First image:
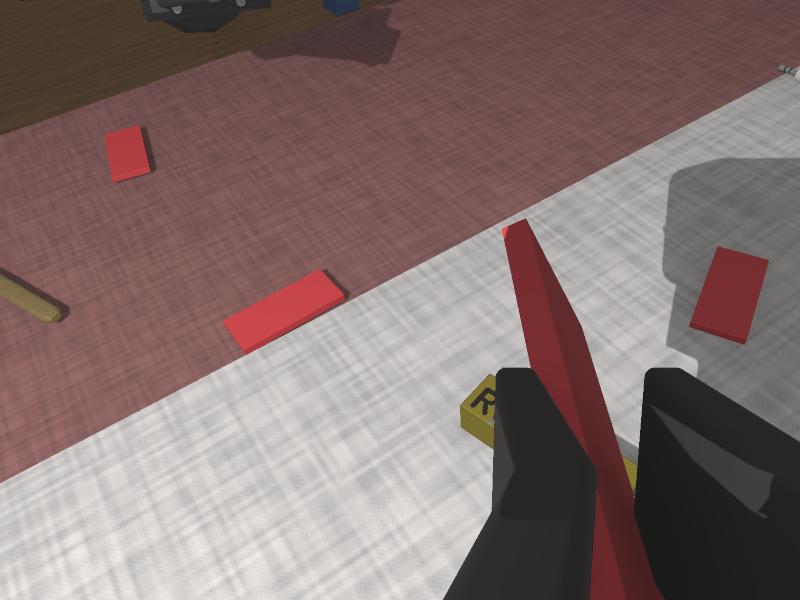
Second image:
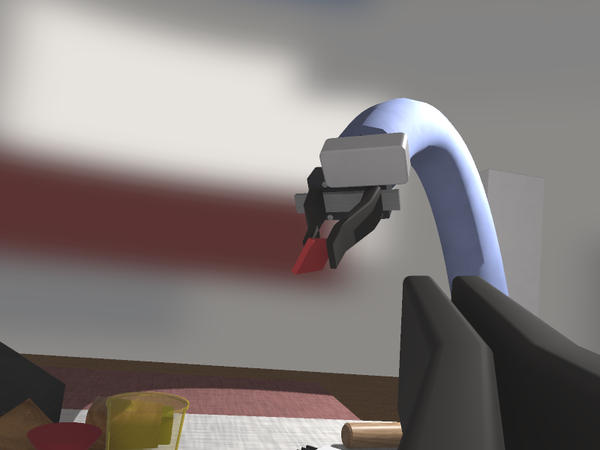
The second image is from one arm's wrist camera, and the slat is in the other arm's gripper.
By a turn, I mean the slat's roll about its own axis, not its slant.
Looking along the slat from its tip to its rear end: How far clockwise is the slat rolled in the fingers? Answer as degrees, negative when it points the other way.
+29.2
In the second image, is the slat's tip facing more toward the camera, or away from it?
Toward
